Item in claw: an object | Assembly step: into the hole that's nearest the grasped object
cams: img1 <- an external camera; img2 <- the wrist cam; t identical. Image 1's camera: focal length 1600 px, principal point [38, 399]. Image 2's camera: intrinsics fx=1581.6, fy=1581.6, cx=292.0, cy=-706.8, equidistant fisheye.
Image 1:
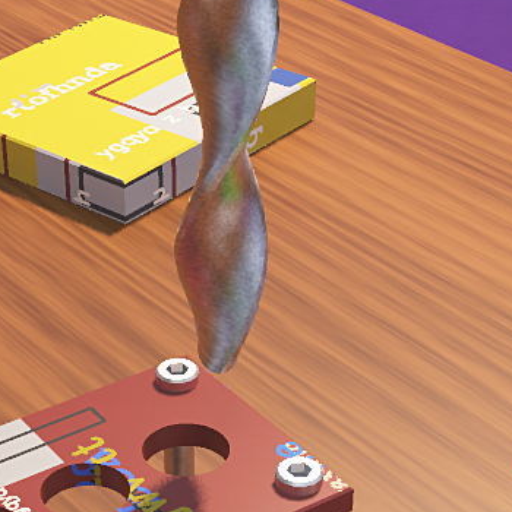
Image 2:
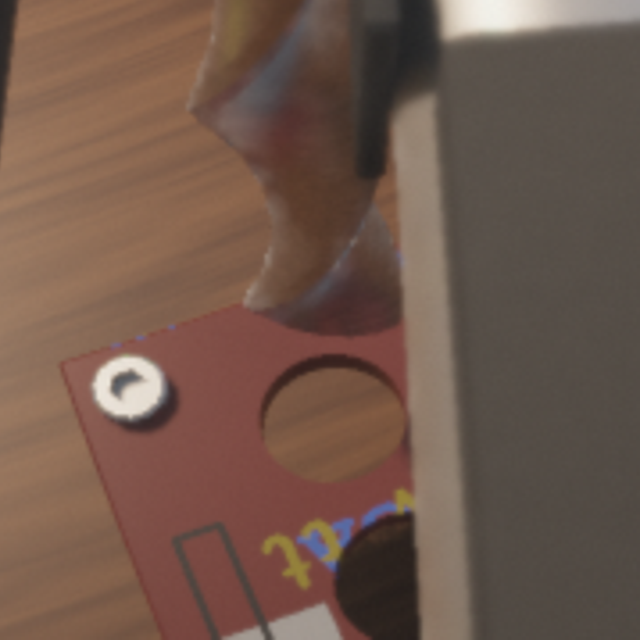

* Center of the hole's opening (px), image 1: [185, 449]
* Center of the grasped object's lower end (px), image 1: [217, 349]
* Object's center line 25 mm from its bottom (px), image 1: [222, 190]
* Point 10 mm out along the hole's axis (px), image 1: [184, 393]
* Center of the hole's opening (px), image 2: [332, 417]
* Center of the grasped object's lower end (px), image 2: [327, 305]
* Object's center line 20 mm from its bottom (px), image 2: [306, 200]
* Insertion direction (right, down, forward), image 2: [0.07, 0.85, 0.52]
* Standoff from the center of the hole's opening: 17.4 mm
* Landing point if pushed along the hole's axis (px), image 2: [338, 370]
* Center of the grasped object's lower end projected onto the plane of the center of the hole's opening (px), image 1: [218, 447]
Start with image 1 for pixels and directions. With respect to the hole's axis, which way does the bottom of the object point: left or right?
Left
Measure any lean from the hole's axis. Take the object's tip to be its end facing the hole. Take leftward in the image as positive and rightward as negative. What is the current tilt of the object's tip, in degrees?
2°
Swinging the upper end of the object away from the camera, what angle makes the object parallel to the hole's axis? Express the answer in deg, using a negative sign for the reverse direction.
-1
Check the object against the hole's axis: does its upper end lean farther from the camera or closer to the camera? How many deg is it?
1 degree farther
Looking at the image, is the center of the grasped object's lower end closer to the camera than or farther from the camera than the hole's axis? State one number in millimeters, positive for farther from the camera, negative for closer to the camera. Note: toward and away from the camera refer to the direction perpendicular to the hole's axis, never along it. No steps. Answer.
0.4
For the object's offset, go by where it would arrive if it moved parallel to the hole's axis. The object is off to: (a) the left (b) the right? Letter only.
b
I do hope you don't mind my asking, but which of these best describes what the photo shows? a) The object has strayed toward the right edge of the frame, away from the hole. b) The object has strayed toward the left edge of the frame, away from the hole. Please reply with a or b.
a
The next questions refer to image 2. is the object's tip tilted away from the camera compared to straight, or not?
no
